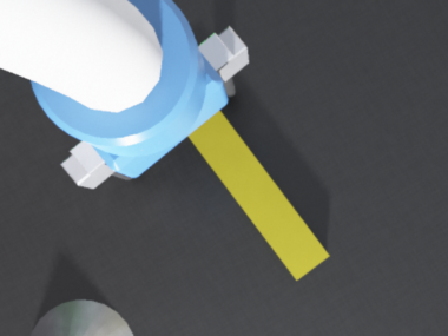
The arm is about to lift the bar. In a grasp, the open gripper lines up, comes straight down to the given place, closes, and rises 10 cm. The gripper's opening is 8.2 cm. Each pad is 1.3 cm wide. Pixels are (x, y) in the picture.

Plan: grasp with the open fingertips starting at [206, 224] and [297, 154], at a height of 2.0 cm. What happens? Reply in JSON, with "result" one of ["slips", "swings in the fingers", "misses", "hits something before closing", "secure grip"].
{"result": "secure grip"}
